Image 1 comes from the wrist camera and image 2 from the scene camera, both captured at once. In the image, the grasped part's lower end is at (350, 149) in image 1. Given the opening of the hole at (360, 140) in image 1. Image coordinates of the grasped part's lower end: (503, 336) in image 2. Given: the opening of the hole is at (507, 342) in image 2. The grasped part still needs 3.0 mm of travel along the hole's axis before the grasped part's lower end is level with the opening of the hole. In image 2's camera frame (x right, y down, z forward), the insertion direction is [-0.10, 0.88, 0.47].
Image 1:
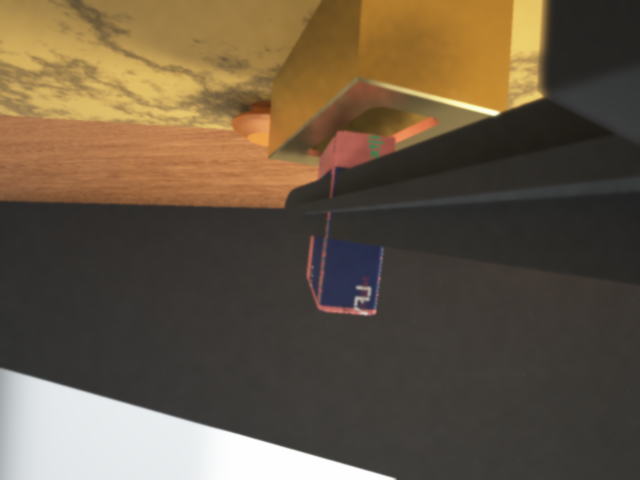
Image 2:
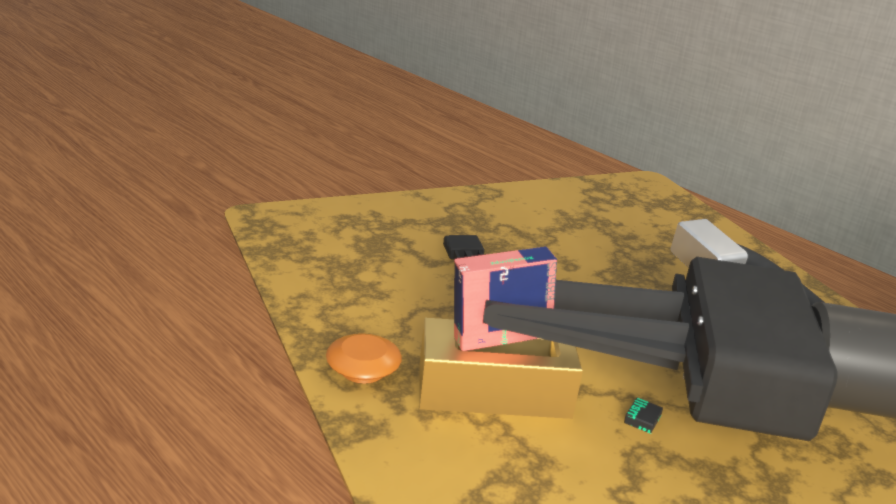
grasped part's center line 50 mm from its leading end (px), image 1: (334, 287)
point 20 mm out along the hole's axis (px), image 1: (356, 197)
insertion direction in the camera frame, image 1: [0.07, -1.00, 0.01]
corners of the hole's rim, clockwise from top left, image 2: (457, 330), (553, 337), (557, 355), (458, 348)
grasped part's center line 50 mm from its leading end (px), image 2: (505, 261)
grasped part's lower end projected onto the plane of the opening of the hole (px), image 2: (502, 340)
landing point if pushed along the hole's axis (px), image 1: (351, 141)
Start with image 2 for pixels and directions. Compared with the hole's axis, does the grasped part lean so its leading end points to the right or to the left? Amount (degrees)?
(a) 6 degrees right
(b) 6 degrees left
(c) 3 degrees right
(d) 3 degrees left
a
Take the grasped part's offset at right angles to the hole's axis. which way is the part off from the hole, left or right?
left
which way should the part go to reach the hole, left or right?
right
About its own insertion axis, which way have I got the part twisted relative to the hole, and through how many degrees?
Counterclockwise, through 15 degrees.
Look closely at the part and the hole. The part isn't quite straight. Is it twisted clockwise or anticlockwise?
anticlockwise
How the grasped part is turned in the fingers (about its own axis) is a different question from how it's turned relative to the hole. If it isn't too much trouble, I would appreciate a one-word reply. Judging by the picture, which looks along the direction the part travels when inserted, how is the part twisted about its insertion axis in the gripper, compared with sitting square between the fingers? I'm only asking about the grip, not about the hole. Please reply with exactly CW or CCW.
CCW
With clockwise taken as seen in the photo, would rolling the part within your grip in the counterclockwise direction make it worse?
Yes
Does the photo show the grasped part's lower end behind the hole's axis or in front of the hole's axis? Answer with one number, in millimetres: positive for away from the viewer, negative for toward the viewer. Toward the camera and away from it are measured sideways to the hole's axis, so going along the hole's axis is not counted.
1.9
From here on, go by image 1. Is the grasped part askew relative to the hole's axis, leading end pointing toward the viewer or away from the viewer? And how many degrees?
toward, 5 degrees
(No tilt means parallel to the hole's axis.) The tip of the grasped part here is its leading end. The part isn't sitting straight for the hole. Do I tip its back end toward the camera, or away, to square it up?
Toward
